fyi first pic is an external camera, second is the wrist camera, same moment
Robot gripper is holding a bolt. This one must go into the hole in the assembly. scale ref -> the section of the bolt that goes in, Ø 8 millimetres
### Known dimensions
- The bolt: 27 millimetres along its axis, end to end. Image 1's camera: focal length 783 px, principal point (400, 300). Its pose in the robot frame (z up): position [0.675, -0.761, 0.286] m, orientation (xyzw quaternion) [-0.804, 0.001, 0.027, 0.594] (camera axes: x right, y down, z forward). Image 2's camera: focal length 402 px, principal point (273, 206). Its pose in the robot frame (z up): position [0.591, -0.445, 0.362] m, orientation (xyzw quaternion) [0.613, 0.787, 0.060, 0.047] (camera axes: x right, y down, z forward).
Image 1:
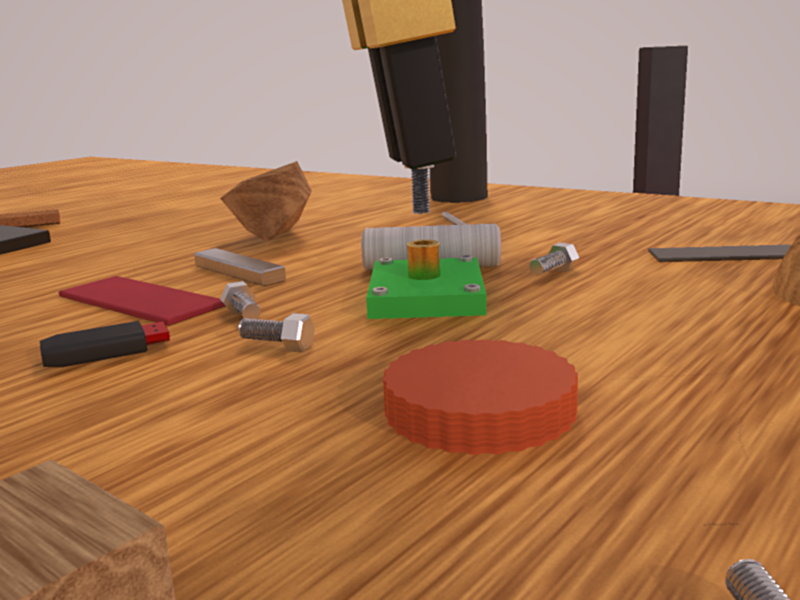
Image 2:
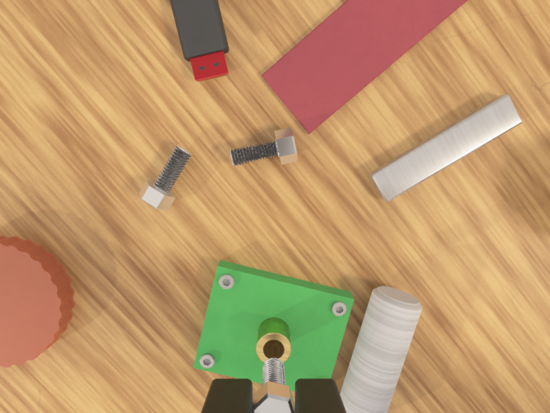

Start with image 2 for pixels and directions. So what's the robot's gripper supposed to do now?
It's lined up and straight, so push it straight in.
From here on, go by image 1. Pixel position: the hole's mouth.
(423, 242)
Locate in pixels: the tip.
(421, 212)
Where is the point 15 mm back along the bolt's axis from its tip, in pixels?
(419, 178)
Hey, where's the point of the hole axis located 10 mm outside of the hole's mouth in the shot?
(422, 220)
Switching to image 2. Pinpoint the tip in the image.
(273, 366)
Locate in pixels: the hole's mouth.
(273, 349)
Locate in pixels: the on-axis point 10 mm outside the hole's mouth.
(273, 362)
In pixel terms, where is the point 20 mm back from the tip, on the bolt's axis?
(273, 400)
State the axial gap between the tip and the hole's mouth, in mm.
13.5 mm
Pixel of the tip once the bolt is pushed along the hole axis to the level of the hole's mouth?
(273, 348)
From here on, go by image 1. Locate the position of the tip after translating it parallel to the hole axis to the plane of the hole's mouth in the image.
(422, 242)
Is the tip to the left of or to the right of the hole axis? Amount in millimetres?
left, 0.3 mm
